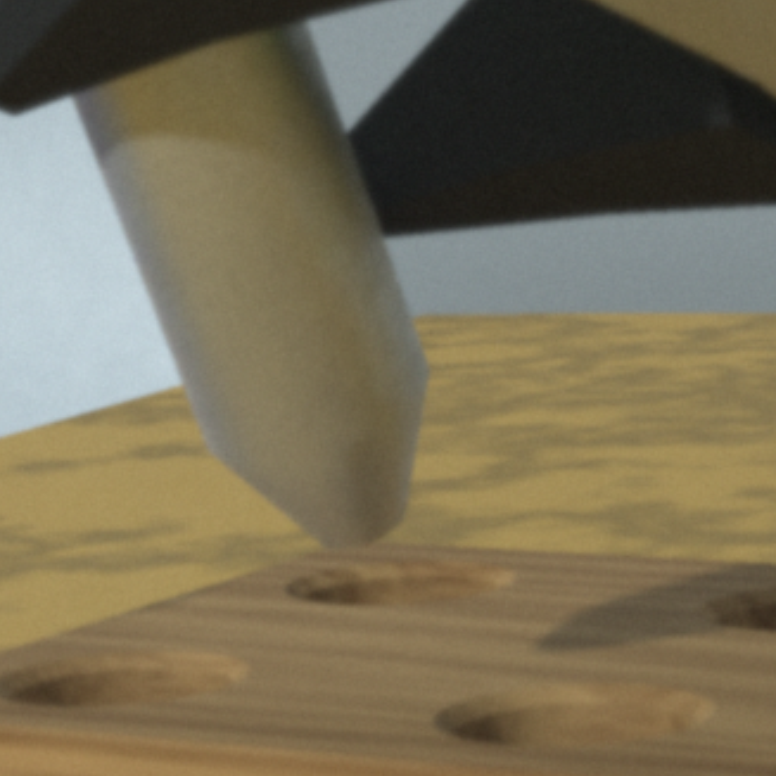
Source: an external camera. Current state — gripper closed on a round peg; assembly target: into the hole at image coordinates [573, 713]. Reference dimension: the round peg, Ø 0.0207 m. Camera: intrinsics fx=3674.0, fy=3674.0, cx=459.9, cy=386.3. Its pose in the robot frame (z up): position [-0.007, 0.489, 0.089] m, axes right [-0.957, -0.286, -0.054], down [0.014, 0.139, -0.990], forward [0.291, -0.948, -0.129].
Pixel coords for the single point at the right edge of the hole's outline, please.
(698, 707)
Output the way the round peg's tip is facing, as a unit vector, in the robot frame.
[-0.16, -0.35, -0.92]
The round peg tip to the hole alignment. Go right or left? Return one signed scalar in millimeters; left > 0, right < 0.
-17.7
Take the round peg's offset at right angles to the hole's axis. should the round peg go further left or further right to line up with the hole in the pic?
further right
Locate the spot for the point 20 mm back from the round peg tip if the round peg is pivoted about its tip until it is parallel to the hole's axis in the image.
(348, 301)
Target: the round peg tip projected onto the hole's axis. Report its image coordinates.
(564, 532)
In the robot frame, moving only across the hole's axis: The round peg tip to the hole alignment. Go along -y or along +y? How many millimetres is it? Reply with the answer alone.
4.4 mm +y
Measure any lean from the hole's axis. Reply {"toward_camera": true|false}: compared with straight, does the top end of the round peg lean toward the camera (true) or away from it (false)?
{"toward_camera": true}
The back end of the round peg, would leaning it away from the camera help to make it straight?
Yes
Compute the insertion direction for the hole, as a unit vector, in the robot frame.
[0.00, 0.00, -1.00]
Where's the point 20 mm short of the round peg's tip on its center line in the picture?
(289, 329)
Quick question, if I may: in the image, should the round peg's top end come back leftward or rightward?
It should come back 14.8° rightward.
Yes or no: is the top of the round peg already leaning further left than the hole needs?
yes
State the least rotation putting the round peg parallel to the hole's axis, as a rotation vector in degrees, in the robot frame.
[21, -9, 0]
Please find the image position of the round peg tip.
(361, 524)
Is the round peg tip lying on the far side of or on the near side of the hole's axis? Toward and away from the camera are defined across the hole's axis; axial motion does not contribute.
Far side
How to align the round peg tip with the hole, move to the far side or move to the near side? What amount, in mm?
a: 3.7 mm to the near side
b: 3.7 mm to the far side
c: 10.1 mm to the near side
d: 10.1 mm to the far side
c
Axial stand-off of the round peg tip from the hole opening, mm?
16.0 mm
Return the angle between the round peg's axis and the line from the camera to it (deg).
64.5
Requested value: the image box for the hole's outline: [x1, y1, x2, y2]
[450, 687, 697, 742]
